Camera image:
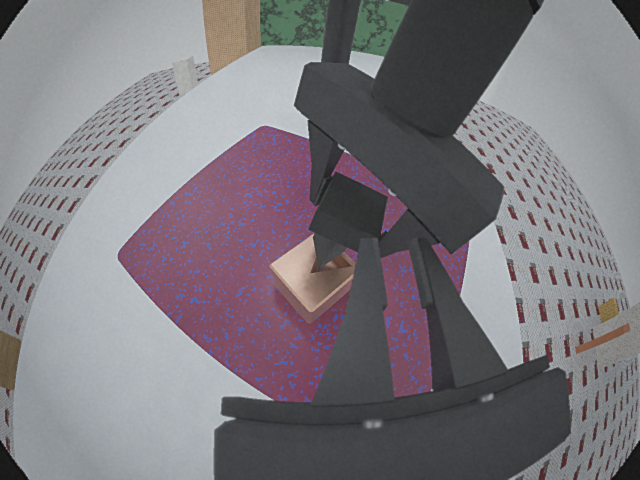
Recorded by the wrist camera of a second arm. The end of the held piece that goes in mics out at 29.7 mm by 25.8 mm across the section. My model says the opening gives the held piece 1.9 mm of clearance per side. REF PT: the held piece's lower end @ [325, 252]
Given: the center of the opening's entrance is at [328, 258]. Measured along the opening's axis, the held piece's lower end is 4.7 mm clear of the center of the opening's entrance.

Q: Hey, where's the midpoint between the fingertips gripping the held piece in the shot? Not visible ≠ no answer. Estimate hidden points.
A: [340, 229]
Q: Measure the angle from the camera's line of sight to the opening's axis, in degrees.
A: 29°
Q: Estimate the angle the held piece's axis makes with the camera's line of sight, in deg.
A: 33°
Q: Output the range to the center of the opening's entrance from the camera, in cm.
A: 19.9 cm
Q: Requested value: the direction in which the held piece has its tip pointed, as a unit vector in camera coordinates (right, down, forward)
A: [-0.27, 0.51, 0.82]
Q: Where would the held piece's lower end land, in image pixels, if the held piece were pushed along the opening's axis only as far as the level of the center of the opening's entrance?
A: [324, 255]
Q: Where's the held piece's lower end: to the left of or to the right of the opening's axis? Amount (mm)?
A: Left, 3.8 mm
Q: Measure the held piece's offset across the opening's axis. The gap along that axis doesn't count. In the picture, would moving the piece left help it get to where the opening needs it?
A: No
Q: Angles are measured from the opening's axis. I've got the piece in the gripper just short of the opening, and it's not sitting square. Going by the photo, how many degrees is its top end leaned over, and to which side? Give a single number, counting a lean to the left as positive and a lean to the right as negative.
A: -12°
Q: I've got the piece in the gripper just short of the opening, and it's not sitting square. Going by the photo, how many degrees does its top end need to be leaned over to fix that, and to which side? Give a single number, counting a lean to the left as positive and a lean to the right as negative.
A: 12°
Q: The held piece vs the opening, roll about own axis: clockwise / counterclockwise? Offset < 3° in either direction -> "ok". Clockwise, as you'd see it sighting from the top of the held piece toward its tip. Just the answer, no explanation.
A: Counterclockwise
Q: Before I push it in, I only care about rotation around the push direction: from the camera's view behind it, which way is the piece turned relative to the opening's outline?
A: Counterclockwise
